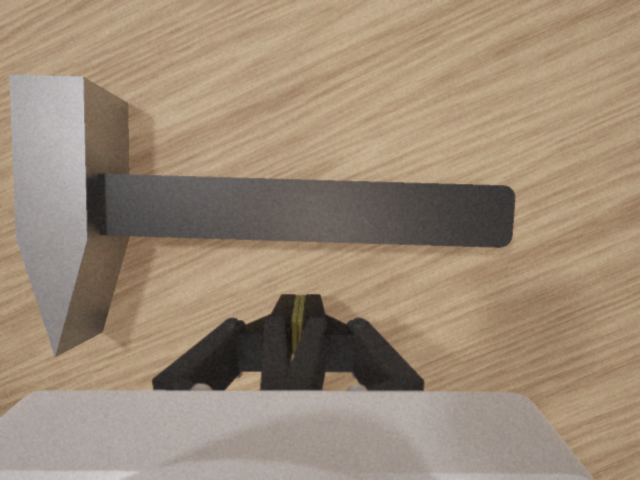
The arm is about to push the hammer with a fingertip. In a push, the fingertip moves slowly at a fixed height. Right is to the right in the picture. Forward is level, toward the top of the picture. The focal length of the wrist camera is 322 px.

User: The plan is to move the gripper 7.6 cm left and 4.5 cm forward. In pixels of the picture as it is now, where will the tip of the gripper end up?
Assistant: [122, 206]

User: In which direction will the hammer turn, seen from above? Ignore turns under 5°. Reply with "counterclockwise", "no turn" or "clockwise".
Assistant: counterclockwise
